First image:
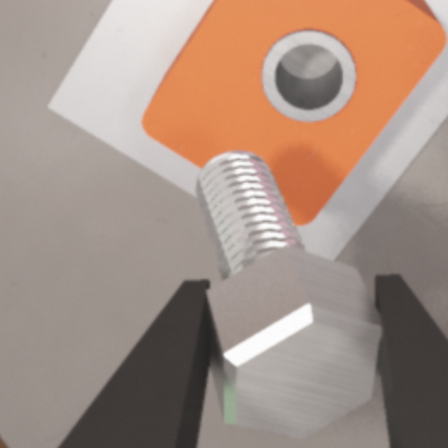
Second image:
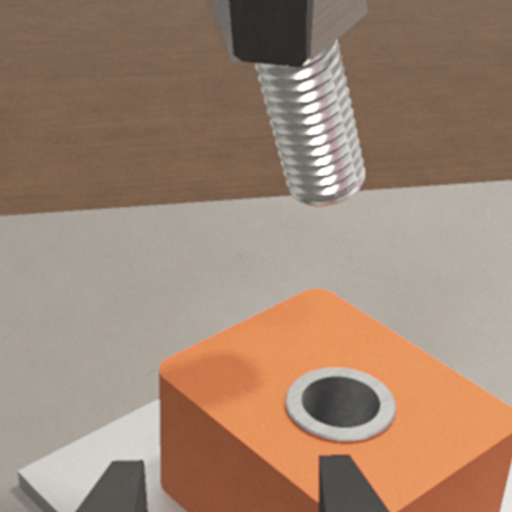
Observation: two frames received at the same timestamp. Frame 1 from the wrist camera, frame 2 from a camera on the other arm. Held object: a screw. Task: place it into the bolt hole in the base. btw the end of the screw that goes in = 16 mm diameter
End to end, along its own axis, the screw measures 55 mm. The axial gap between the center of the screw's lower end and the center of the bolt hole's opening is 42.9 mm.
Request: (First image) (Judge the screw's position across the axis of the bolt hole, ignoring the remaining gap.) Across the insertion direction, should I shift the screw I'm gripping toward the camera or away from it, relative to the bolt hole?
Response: I should shift it toward the camera.
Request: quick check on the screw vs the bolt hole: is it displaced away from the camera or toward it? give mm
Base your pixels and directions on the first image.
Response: away from the camera, 10.8 mm
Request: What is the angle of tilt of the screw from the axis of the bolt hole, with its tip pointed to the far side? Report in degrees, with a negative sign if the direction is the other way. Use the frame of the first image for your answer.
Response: -10
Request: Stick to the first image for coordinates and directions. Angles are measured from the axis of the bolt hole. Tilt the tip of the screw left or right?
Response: Right
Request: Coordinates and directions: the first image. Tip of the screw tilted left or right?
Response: Left
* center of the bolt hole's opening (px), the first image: (309, 77)
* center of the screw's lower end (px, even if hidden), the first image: (233, 181)
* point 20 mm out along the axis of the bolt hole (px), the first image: (309, 102)
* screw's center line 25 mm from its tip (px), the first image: (261, 258)
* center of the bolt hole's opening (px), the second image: (340, 401)
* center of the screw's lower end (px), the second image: (326, 181)
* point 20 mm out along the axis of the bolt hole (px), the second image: (349, 325)
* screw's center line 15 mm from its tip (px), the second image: (313, 123)
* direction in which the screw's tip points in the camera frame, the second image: [0.22, 0.66, 0.72]
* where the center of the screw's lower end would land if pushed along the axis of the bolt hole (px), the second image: (312, 350)
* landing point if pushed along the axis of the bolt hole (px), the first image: (246, 113)
